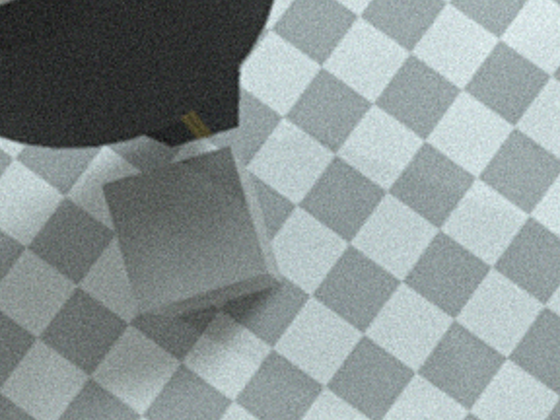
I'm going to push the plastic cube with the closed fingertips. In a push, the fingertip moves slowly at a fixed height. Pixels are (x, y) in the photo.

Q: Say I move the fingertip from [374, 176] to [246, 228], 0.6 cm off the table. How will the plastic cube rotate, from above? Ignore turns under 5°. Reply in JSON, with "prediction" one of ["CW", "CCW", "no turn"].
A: {"prediction": "no turn"}
